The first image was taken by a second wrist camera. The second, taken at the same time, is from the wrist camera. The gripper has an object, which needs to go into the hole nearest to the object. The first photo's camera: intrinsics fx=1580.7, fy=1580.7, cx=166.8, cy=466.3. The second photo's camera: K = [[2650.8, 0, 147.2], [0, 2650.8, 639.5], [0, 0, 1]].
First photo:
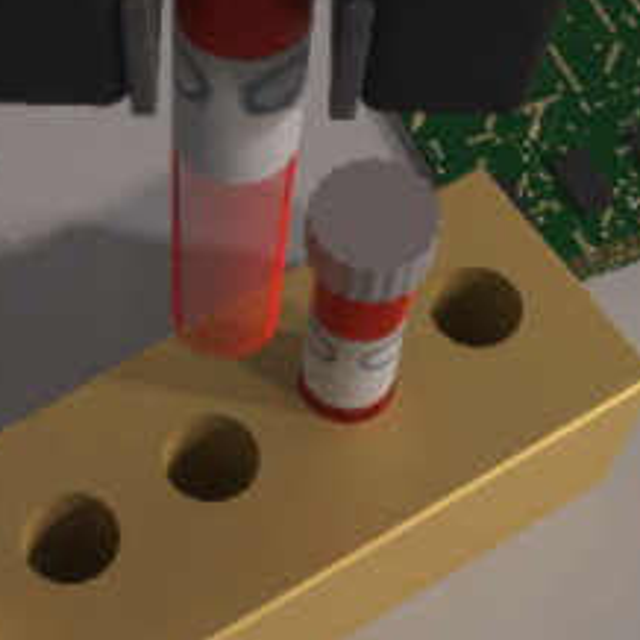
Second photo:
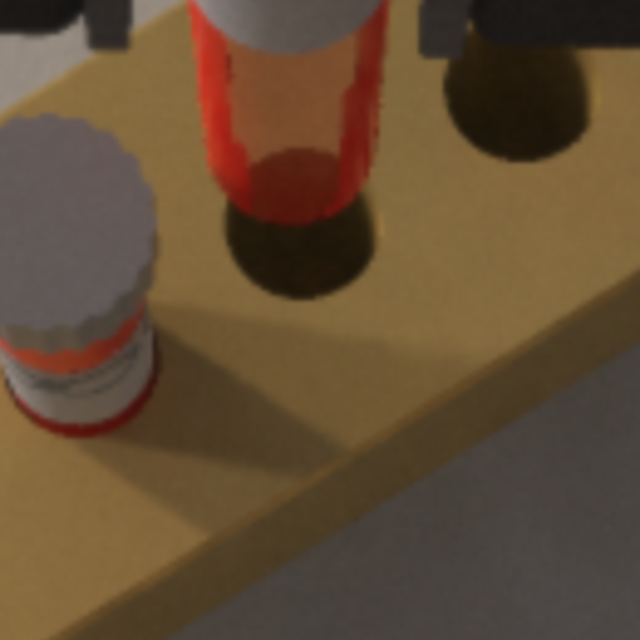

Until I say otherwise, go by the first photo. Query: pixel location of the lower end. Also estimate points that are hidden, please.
(224, 318)

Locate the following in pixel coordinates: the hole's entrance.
(211, 457)

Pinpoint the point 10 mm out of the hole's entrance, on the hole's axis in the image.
(211, 422)

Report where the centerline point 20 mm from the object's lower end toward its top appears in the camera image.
(230, 216)

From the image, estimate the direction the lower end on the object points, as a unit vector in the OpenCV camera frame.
[0.00, 0.42, 0.91]

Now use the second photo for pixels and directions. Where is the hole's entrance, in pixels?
(302, 223)

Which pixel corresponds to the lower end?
(291, 146)

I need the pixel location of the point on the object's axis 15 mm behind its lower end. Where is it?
(290, 70)

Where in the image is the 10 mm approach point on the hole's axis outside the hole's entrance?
(305, 185)

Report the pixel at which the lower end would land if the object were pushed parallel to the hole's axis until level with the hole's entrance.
(284, 263)

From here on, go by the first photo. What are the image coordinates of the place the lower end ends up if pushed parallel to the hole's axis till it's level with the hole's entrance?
(222, 434)

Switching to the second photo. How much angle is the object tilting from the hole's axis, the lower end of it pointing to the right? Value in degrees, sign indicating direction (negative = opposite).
1

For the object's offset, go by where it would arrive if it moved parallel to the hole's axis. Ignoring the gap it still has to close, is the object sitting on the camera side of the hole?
Yes

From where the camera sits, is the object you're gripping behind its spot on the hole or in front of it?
In front

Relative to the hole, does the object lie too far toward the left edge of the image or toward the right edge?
It lies too far toward the left edge.
